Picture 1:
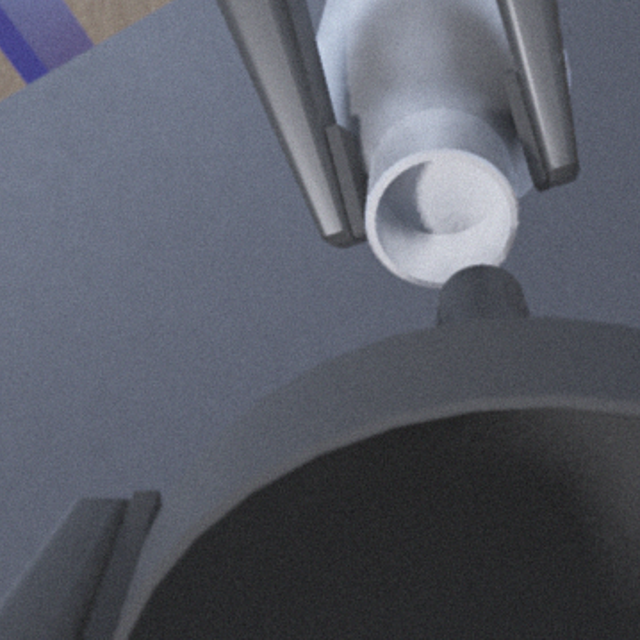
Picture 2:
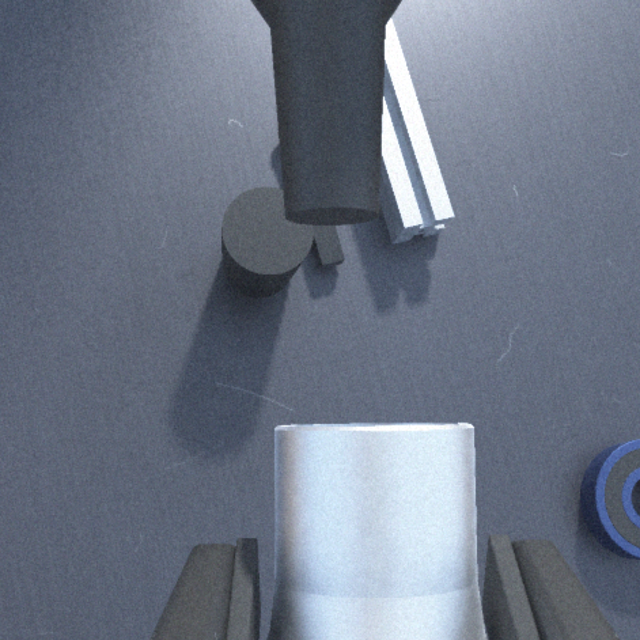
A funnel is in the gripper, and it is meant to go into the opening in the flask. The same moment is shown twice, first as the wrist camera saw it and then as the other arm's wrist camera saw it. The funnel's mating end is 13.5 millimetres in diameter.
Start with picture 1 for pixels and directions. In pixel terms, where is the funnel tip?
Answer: (481, 303)
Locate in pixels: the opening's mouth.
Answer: (442, 222)
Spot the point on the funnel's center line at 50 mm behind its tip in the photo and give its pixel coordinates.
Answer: (508, 580)
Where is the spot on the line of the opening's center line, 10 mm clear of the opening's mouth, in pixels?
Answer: (443, 254)
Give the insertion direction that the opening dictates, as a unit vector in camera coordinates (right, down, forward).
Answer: [-0.01, -0.40, 0.92]
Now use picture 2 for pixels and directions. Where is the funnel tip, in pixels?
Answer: (332, 217)
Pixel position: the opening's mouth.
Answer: (373, 424)
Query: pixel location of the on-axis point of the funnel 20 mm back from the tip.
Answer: (328, 46)
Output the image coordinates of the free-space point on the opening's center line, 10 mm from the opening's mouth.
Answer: (372, 335)
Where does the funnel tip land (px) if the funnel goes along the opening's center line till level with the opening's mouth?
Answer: (334, 425)
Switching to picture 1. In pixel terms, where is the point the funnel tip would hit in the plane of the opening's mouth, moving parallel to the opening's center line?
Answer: (474, 221)
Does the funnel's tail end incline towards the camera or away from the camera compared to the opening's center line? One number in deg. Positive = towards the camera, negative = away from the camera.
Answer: +1
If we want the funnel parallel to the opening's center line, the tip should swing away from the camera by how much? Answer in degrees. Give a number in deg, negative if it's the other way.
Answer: -1
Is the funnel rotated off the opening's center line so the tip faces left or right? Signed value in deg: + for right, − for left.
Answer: 0
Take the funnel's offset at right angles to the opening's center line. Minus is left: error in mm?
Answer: 4.5 mm
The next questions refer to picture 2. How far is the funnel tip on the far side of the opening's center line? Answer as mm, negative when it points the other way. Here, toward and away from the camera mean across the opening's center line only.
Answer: +1.0
